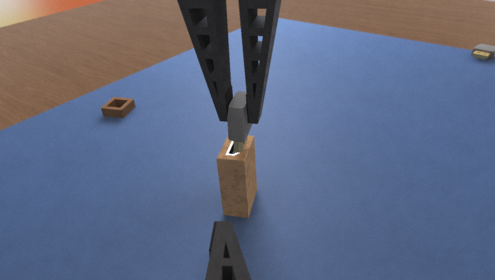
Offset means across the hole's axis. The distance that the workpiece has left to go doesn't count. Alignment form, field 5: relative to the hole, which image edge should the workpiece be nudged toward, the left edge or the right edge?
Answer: Left edge

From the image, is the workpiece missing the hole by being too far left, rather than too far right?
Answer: No

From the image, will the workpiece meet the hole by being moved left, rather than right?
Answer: Yes

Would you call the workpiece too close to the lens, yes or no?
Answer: Yes

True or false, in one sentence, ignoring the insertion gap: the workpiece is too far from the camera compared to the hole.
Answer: False, it is not too far from the camera.

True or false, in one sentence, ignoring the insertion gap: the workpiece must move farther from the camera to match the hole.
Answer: True, it must move farther from the camera.

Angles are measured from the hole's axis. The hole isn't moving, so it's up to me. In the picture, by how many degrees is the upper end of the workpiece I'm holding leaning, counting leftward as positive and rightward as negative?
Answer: -2.3°
